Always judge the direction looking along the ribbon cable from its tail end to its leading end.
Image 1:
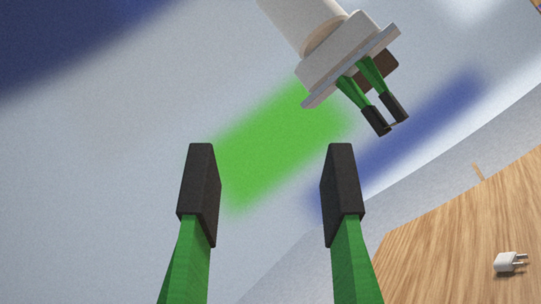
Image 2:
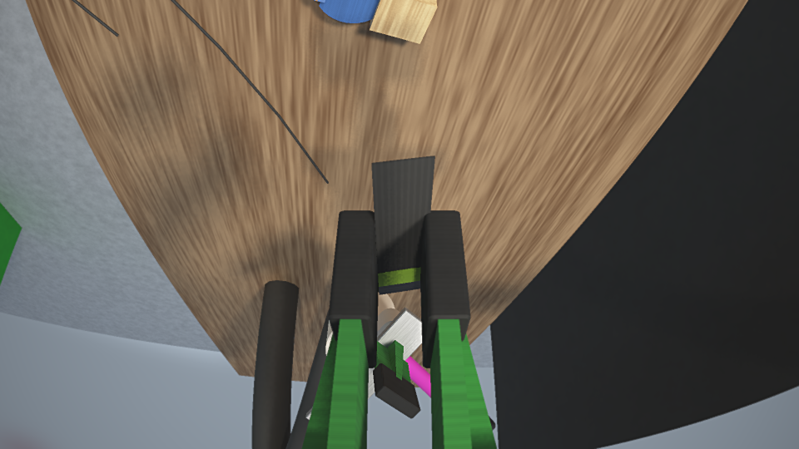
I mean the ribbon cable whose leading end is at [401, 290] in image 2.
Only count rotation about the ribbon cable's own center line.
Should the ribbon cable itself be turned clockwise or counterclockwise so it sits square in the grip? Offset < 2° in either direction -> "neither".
Clockwise
